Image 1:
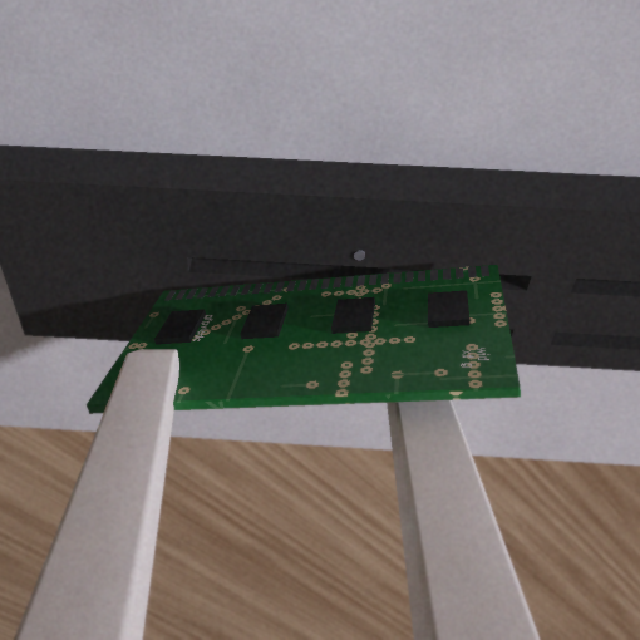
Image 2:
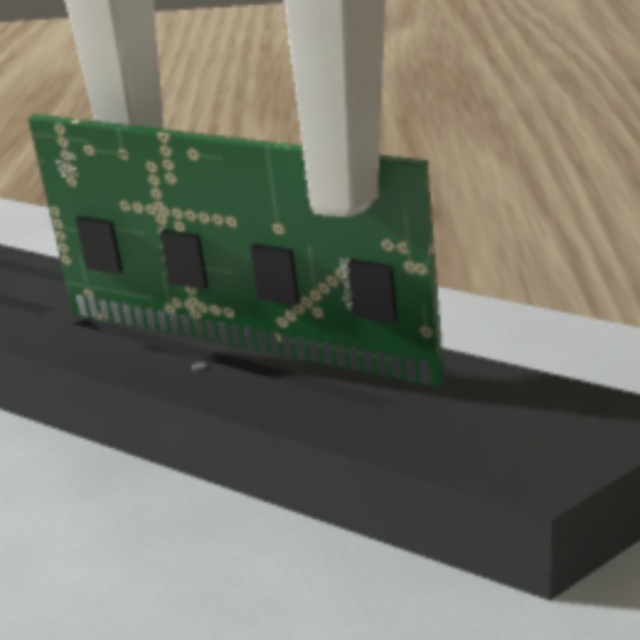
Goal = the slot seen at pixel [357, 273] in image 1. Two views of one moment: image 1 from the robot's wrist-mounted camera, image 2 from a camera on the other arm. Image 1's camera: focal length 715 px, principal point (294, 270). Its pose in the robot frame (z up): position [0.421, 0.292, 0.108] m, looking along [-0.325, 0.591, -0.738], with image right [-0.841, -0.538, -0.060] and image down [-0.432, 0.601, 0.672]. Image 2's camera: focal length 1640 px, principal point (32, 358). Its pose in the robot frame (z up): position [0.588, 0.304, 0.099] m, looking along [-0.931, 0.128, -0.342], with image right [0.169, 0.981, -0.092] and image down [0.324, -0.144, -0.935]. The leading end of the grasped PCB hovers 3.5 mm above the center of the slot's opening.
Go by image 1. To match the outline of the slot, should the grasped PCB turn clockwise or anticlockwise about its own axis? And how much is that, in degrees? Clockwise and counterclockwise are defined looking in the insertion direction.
Clockwise, 13°
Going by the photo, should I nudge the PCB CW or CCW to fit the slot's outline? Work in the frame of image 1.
Nudge it 13° CW.
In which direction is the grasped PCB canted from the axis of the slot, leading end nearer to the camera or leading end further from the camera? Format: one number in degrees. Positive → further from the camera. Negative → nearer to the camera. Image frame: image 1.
15
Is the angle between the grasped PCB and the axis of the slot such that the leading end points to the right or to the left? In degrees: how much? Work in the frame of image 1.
Right, 6°
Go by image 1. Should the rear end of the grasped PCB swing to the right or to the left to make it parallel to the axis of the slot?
Right
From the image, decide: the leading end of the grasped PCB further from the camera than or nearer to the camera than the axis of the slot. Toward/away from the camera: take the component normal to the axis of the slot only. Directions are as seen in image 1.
Nearer
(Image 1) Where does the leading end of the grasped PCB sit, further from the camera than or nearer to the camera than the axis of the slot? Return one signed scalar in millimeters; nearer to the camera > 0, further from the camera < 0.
1.2
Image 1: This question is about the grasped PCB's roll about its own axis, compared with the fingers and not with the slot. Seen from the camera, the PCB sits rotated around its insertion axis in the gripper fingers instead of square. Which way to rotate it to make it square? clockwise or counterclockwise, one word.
clockwise
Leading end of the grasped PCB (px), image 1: (322, 281)
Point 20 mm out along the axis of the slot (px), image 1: (357, 360)
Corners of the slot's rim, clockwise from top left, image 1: (187, 257), (531, 275), (526, 290), (188, 271)
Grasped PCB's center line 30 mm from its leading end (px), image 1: (293, 385)
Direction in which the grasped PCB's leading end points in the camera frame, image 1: [0.17, -0.45, 0.88]
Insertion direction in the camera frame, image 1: [0.06, -0.67, 0.74]
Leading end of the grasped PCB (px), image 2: (246, 346)
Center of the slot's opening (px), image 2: (220, 358)
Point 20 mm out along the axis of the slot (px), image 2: (213, 226)
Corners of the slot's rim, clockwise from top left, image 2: (72, 323), (88, 317), (397, 400), (381, 408)
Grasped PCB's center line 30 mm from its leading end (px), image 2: (216, 161)
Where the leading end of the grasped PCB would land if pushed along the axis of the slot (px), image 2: (247, 369)
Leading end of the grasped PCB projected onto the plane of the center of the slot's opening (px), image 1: (323, 268)
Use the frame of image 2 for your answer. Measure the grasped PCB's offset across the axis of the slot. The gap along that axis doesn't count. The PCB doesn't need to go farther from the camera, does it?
Yes, it does.
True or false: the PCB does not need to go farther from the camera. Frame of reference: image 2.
False
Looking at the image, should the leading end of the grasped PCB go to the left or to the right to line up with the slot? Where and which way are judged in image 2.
Left
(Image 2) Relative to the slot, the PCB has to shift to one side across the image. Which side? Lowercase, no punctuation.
left
